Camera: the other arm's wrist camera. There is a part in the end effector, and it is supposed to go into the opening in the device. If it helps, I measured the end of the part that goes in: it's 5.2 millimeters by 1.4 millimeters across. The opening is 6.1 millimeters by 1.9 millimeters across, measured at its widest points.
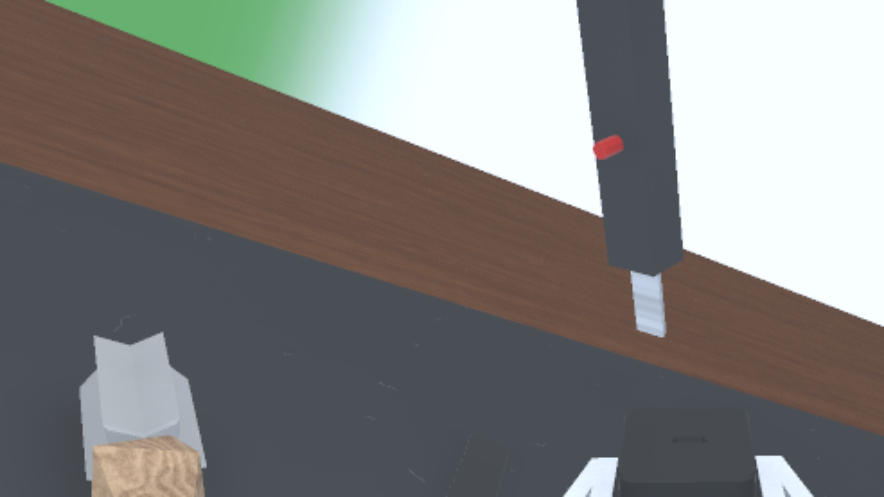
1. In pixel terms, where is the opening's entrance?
[689, 439]
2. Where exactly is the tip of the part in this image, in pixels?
[653, 332]
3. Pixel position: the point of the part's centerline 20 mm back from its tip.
[640, 204]
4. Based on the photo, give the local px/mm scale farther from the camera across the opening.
3.0
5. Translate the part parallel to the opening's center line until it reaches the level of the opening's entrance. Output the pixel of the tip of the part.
[656, 450]
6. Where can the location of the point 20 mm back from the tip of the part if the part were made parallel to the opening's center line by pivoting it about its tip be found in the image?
[649, 201]
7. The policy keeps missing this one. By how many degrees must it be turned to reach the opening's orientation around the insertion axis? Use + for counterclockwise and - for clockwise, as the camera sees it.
38°
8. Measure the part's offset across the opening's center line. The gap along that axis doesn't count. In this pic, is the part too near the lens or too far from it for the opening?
Too near
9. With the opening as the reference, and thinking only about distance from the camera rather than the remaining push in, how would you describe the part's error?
Closer to the camera than the target
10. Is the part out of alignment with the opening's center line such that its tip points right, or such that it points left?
right
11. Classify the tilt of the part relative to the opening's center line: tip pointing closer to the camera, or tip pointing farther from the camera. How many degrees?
4° farther
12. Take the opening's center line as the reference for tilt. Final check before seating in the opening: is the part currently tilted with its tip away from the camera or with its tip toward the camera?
It is tilted with its tip 4° away from the camera.
